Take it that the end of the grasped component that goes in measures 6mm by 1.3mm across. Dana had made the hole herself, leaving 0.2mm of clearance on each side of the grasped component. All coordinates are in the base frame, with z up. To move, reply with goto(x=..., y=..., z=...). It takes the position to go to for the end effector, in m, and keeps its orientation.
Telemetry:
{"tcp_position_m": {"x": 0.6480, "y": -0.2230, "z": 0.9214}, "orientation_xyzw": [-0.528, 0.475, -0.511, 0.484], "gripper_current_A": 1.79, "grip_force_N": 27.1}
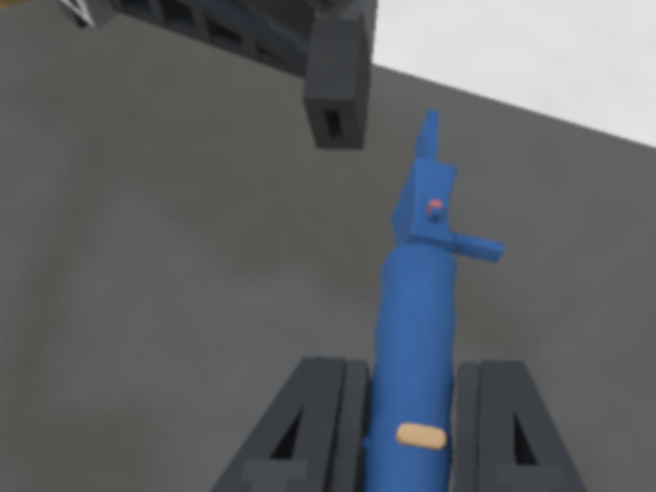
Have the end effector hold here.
goto(x=0.6480, y=-0.2230, z=0.9214)
